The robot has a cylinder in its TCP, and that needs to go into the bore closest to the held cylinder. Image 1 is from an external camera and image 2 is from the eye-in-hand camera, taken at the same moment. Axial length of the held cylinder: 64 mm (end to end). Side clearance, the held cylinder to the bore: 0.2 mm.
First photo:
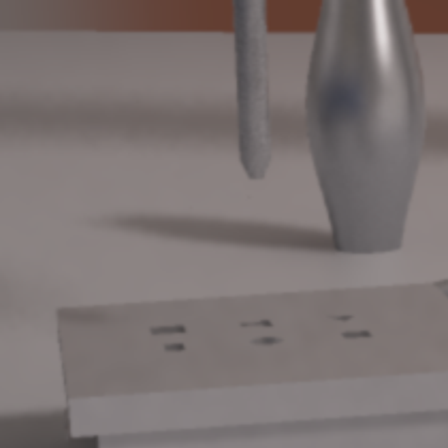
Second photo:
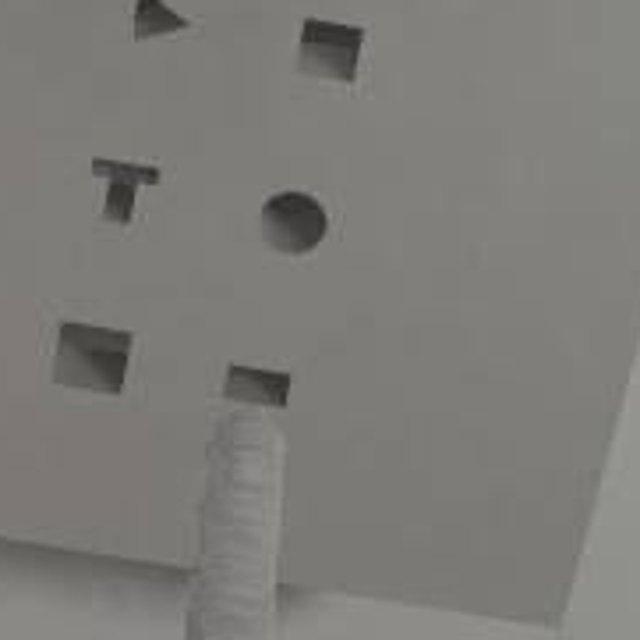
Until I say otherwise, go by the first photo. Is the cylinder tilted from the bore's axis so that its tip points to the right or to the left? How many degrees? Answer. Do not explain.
0°

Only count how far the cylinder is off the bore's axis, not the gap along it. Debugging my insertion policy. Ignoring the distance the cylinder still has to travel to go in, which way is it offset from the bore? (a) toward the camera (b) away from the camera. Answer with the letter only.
b
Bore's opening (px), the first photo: [265, 340]
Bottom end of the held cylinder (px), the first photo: [256, 178]
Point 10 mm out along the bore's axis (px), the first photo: [262, 269]
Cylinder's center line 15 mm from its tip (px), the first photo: [251, 65]
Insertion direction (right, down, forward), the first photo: [0.05, 0.94, 0.34]
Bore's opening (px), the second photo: [292, 223]
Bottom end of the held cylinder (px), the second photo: [248, 418]
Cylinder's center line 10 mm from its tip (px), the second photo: [238, 531]
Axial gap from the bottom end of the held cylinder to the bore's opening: 22.3 mm
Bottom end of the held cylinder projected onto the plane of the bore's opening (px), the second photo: [266, 221]
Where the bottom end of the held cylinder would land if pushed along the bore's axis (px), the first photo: [262, 338]
